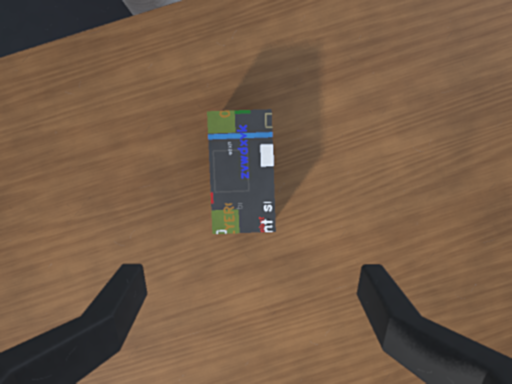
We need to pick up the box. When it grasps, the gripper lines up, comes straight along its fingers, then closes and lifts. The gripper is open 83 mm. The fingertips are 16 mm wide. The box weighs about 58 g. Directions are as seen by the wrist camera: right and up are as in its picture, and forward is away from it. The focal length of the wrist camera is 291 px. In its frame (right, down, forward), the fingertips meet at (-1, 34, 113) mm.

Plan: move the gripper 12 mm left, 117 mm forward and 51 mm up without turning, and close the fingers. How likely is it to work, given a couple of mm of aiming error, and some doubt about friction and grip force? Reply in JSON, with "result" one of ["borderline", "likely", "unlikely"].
{"result": "unlikely"}

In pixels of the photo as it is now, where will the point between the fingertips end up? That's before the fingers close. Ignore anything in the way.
(239, 170)
